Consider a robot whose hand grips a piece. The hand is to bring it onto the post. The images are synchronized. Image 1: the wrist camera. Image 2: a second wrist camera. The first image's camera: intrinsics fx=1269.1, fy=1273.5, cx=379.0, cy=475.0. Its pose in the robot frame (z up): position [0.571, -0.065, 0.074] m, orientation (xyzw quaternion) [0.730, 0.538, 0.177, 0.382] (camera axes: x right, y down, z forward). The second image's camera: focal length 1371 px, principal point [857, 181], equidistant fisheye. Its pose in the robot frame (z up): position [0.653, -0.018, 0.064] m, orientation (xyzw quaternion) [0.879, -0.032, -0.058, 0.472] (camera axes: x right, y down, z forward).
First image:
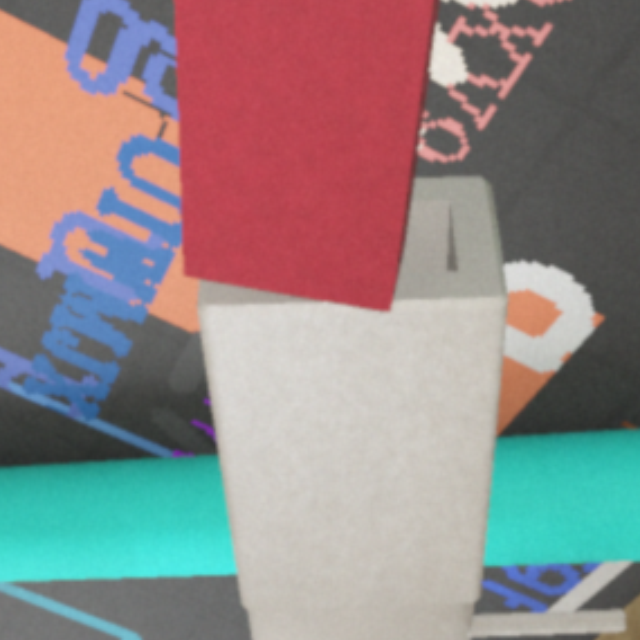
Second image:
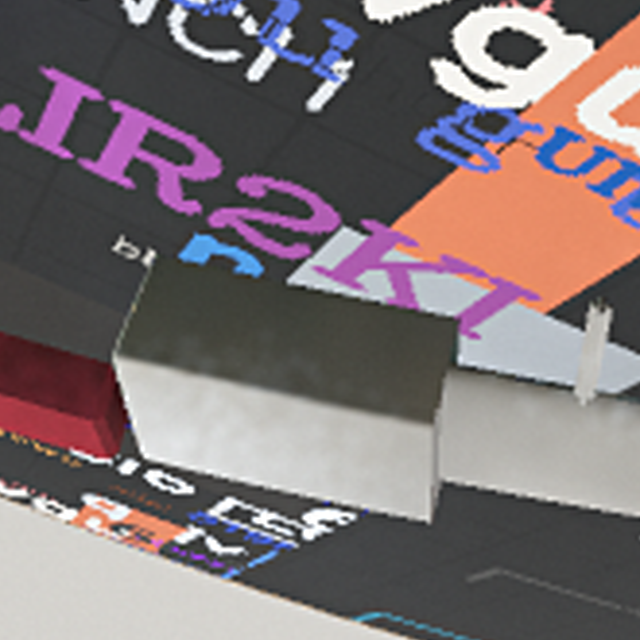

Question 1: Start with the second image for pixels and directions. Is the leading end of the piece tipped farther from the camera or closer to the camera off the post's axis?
farther
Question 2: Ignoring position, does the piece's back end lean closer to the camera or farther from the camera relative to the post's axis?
closer
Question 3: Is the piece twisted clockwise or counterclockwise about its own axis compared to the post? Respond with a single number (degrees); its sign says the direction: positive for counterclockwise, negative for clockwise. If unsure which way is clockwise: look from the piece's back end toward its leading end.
-11
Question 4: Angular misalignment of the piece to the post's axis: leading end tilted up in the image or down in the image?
down
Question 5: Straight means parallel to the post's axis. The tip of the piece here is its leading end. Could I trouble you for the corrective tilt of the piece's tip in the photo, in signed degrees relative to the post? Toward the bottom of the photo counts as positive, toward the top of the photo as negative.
-2°
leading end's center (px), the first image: [350, 237]
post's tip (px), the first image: [296, 272]
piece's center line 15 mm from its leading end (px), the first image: [357, 479]
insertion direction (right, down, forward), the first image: [0.09, -0.64, -0.76]
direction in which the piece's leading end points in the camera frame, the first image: [-0.01, -0.65, -0.76]
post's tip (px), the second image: [117, 416]
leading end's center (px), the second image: [146, 358]
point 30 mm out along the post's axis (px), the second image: [568, 527]
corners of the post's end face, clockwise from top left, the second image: [117, 378], [130, 414], [118, 452], [104, 418]
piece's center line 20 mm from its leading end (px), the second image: [445, 423]
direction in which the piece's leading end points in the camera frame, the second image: [-0.97, -0.19, -0.17]
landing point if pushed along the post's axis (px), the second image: [131, 354]
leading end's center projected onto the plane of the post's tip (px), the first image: [352, 217]
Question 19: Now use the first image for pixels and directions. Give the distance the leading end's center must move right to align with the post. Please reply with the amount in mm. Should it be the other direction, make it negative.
-2.0
